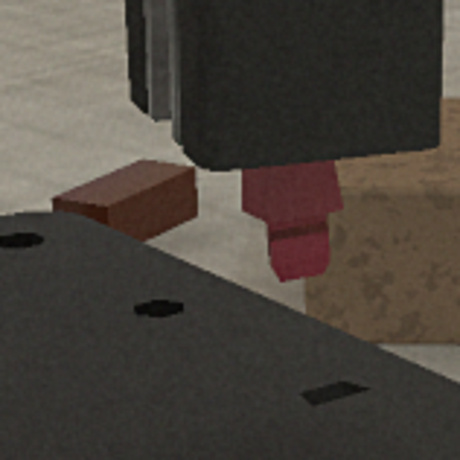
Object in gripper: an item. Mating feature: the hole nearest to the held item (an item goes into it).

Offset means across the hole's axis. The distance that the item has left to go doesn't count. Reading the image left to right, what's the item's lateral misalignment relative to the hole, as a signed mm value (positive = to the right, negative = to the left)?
-2.9 mm

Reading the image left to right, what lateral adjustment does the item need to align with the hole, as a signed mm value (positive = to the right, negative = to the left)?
+2.9 mm

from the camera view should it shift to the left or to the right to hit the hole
to the right

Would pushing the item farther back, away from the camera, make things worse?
Yes

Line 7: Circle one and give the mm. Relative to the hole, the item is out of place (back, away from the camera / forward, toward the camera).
Back, away from the camera, 6.4 mm

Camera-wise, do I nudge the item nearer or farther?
nearer

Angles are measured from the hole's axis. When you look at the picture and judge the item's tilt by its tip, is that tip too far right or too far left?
The tip is too far right.
